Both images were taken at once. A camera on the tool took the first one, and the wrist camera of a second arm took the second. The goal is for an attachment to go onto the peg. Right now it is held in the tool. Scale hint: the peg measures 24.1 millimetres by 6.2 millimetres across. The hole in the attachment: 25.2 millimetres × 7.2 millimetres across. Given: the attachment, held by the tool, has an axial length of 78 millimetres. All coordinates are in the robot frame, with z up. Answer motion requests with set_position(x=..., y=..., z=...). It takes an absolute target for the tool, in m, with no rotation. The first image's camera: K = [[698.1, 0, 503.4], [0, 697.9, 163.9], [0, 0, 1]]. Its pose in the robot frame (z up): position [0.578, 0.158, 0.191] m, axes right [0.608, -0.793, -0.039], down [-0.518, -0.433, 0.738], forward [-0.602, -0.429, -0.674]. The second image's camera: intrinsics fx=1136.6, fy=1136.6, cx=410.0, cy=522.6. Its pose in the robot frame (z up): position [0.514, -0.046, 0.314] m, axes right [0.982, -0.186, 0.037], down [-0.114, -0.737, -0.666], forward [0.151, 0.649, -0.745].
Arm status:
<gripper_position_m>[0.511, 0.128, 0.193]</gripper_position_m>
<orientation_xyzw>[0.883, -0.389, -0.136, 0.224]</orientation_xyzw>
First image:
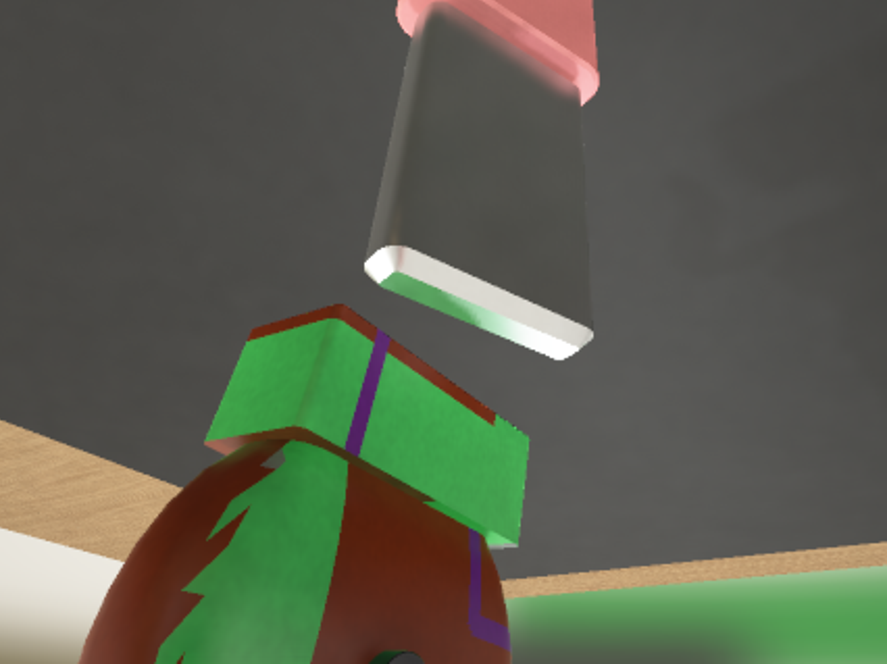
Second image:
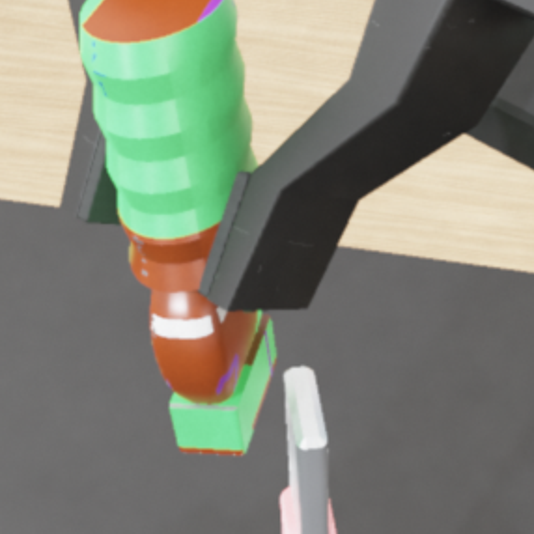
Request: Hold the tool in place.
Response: set_position(x=0.511, y=0.128, z=0.193)
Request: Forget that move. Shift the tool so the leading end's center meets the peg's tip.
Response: set_position(x=0.526, y=0.128, z=0.192)
